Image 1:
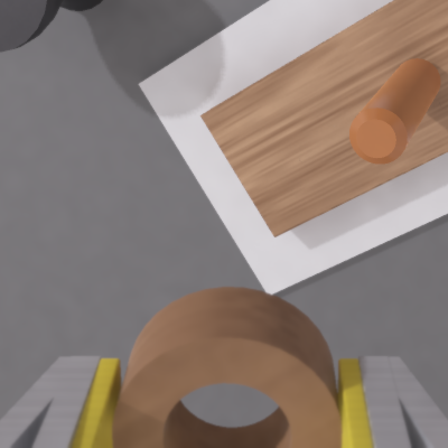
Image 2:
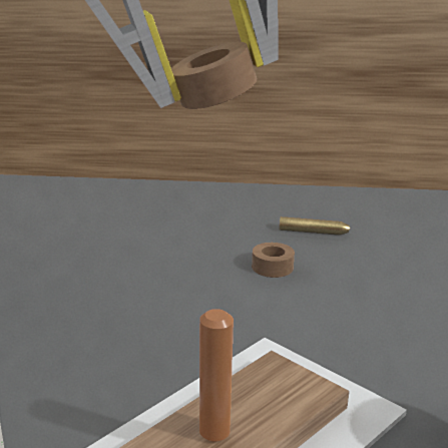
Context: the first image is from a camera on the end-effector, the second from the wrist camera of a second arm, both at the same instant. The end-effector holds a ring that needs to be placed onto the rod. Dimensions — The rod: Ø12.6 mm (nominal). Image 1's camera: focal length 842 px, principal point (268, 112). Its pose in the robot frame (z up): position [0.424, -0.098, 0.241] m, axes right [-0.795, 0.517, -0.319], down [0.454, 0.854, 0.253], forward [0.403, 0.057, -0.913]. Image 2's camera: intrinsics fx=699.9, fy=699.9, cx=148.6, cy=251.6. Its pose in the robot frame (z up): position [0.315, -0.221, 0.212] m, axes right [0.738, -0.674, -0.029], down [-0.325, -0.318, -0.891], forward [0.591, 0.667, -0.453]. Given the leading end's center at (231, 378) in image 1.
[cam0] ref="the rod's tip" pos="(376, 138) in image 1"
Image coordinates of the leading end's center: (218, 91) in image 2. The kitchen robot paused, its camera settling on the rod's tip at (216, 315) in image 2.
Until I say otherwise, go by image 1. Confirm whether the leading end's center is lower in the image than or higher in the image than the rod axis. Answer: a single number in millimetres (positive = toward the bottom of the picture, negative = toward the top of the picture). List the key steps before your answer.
Leading end at (231, 378), rod at (376, 138)
Gap along the axis ≈ 81.9 mm
Pushed straight on, it lands at (368, 171)
Its miss has a component of 33.3 px toward the bottom of the picture
Scale that way ≈ 4.45 px/mm
Offset = 33.3 / 4.45 = 7.5 mm
So: 7.5
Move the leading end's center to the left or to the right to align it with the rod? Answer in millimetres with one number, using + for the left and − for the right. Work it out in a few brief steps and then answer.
Leading end at (231, 378), rod at (376, 138)
Gap along the axis ≈ 81.9 mm
Pushed straight on, it lands at (368, 171)
Its miss has a component of 6.6 px to the left
Scale that way ≈ 4.64 px/mm
Offset = 6.6 / 4.64 = 1.4 mm
So: -1.4
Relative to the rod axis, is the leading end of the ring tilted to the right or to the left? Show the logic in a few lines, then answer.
Leading end at (231, 378)
10 mm back along its center line: (227, 429)
If it were straight, that would be at (200, 425)
The difference has a component of 26.3 px to the right
At about 8.26 px/mm, that's 26.3 / 8.26 = 3.2 mm
Its tail end leans asin(3.2 / 10) = 19° that way, so its leading end points to the left
So: Left
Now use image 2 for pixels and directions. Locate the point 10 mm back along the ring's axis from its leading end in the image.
(209, 63)
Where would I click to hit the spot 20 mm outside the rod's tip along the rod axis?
(217, 267)
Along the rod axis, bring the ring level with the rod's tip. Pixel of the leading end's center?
(215, 304)
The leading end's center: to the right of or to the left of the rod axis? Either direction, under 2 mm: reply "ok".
ok
